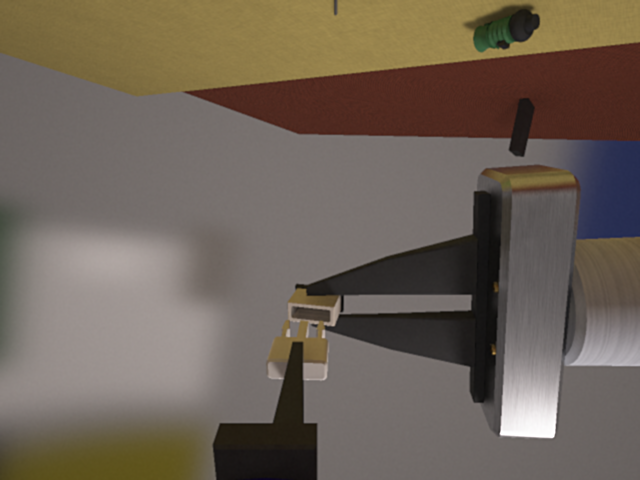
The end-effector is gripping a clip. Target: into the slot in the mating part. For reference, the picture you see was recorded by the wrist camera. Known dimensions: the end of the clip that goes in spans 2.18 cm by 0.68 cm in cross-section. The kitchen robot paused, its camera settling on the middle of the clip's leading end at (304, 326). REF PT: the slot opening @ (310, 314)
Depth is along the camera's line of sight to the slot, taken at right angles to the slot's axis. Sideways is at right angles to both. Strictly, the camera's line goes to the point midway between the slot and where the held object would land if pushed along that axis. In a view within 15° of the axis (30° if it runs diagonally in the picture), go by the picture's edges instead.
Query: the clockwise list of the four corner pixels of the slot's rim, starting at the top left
(290, 305), (330, 310), (330, 322), (291, 318)

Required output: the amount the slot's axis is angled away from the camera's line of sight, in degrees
30.6°

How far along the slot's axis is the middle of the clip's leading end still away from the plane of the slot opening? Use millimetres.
13.7 mm

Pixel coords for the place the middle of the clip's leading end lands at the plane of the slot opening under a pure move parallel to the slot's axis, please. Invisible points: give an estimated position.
(311, 314)

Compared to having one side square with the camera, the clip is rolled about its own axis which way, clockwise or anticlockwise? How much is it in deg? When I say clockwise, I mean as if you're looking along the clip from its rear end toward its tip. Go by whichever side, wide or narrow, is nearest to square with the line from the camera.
anticlockwise, 9.8°

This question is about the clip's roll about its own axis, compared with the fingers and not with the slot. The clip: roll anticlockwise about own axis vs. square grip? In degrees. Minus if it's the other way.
-0.2

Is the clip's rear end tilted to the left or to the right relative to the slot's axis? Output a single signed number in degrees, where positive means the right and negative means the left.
8.7

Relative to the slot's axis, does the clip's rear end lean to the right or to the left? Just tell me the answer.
right

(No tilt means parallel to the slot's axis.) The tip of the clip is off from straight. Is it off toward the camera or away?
away

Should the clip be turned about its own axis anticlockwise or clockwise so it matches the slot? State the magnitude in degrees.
0.0°
